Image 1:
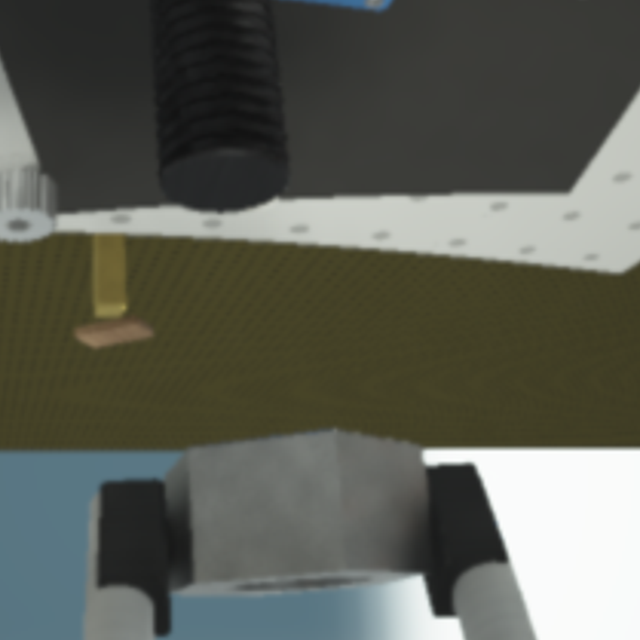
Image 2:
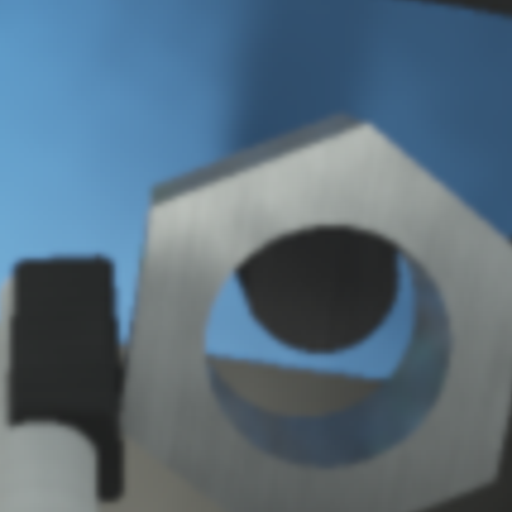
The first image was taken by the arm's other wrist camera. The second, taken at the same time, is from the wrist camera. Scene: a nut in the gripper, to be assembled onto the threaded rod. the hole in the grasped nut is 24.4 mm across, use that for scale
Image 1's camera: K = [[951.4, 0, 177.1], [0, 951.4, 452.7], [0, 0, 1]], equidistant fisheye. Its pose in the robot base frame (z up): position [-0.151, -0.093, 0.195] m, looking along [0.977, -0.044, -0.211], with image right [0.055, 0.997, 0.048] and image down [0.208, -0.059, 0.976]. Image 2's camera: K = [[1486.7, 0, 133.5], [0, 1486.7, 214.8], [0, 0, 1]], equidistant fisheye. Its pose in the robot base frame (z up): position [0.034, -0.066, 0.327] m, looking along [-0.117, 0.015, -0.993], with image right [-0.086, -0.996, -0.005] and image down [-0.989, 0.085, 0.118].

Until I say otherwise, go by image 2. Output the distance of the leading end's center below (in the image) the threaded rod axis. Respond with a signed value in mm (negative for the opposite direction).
-4.1
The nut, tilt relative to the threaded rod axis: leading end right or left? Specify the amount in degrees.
0°
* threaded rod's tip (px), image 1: (225, 186)
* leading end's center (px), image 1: (289, 460)
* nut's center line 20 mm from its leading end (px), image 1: (297, 582)
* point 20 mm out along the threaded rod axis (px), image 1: (233, 291)
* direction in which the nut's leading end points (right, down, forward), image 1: [-0.05, -0.98, 0.21]
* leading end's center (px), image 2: (306, 310)
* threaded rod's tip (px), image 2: (322, 277)
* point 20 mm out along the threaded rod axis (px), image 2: (341, 301)
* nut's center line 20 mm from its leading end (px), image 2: (329, 347)
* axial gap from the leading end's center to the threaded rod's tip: 48.6 mm
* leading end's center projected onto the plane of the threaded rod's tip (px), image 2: (269, 249)
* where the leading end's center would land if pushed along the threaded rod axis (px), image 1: (267, 196)
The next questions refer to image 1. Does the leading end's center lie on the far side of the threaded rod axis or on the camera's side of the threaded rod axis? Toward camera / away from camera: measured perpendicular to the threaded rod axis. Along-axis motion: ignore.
far side
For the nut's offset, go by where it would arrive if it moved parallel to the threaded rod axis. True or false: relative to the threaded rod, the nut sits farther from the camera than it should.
True
